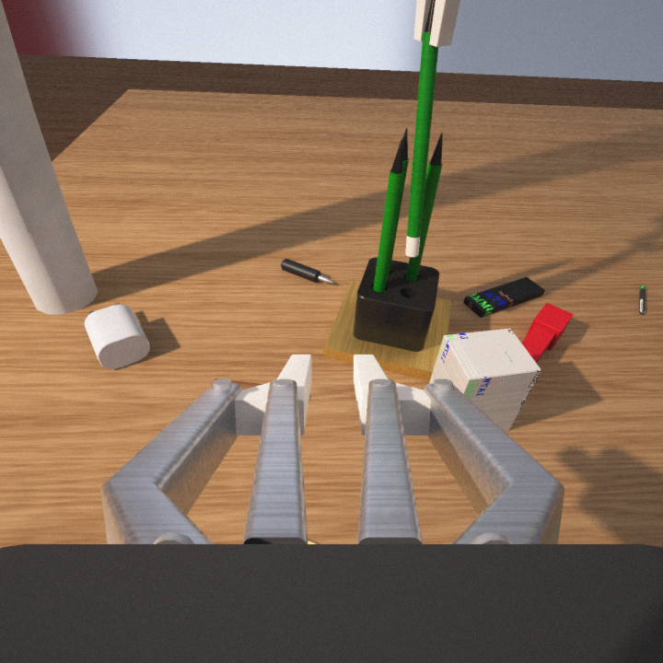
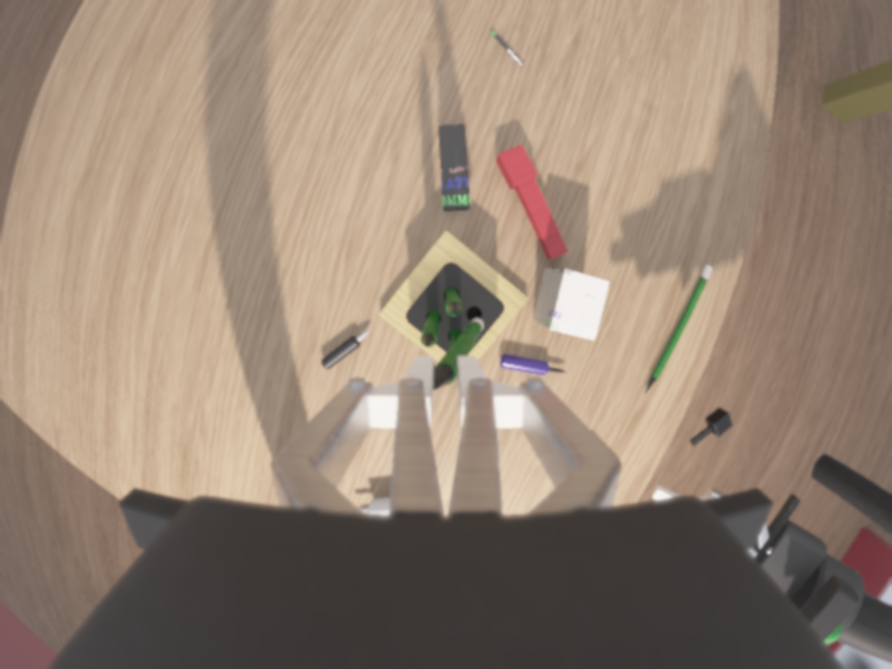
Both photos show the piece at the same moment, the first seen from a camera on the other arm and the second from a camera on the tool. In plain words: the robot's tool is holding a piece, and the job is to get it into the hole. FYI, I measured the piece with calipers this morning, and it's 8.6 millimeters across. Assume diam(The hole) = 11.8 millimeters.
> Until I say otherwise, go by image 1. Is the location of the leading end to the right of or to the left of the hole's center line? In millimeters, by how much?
2.7 mm left

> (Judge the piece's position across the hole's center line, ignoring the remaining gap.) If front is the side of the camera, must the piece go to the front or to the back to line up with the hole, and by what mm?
To the back, 1.9 mm.

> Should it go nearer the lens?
No

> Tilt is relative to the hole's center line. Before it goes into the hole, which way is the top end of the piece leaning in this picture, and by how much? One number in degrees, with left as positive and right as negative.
6°

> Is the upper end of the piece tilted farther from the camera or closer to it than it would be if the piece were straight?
farther

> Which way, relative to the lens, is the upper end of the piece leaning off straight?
Away from the lens

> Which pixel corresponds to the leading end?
x=411, y=255

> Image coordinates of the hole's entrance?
x=408, y=292

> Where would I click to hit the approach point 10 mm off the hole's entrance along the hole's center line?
x=410, y=281

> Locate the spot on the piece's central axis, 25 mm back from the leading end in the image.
x=415, y=219

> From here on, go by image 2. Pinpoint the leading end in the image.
x=477, y=324

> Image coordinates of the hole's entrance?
x=474, y=314

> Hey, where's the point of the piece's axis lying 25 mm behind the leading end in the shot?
x=473, y=330

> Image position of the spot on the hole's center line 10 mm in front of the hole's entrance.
x=475, y=315

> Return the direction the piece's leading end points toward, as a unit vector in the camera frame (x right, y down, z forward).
[0.17, -0.16, 0.97]

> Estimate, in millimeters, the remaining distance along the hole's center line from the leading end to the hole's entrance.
32.1 mm

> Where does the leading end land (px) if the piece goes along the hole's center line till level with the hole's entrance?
x=473, y=318

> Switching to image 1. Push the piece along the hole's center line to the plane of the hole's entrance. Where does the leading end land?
x=404, y=293
